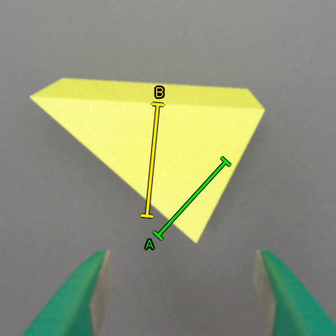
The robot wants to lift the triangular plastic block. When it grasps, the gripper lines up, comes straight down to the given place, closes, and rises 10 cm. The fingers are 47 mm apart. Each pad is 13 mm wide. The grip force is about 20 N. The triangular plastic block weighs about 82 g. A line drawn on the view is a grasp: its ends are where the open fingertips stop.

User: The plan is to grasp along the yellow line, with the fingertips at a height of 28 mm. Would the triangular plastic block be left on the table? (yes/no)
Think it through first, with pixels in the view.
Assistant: Open fingertips: (147, 215) and (157, 104)
Way in: a finger hits the triangular plastic block at (173, 112).
Answer: yes
